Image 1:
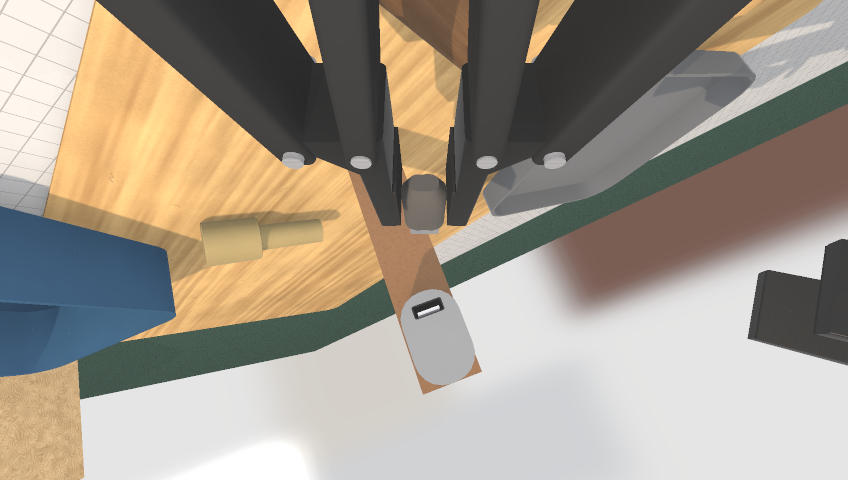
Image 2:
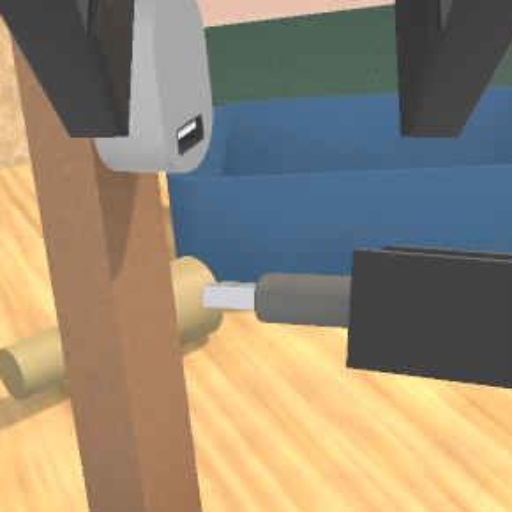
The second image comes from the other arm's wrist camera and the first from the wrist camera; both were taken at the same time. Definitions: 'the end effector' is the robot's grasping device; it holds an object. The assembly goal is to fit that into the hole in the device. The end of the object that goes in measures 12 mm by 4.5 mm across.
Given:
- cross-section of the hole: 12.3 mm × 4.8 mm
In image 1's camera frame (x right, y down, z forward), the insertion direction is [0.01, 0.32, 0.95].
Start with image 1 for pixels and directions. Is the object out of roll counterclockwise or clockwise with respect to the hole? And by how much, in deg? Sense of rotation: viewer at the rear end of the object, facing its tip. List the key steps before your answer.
Across its tip, its midline runs from (410, 229) to (438, 229)
Matched to the hole, that would run from (411, 233) to (437, 225)
So it's rolled about 20° clockwise
Final answer: 20 deg clockwise

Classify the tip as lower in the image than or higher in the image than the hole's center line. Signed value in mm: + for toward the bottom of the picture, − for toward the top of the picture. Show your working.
Tip at (424, 229), hole at (427, 308)
Gap along the axis ≈ 5.7 mm
Pushed straight in, it lands at (424, 233)
Its miss has a component of 74.4 px toward the top of the picture
Scale that way ≈ 2.24 px/mm
Offset = 74.4 / 2.24 = 33.2 mm
Final answer: -33.2
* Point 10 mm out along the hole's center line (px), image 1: (427, 304)
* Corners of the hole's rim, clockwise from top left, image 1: (412, 307), (439, 297), (443, 308), (416, 318)
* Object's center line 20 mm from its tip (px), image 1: (424, 211)
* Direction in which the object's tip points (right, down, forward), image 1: [0.01, 0.32, 0.95]
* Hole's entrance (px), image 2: (190, 134)
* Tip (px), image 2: (213, 293)
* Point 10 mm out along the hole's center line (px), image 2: (234, 134)
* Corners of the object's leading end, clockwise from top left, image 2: (202, 284), (224, 281), (224, 302), (201, 306)
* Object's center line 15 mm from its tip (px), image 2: (280, 297)
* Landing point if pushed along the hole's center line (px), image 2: (188, 292)
